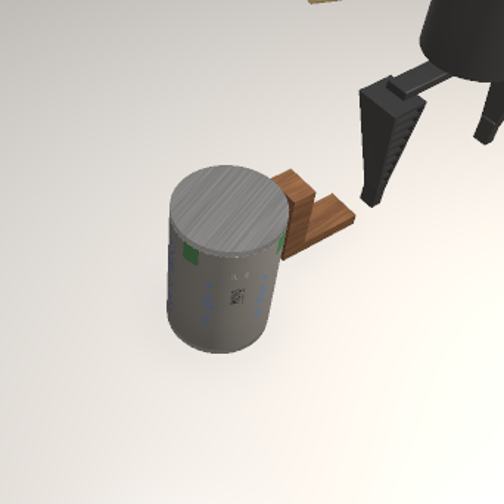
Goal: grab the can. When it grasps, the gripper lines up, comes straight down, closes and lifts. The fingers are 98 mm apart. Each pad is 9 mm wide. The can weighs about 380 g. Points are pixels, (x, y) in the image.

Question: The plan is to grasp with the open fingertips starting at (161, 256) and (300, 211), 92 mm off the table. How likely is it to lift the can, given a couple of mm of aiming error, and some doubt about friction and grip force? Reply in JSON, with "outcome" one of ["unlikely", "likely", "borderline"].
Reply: {"outcome": "likely"}
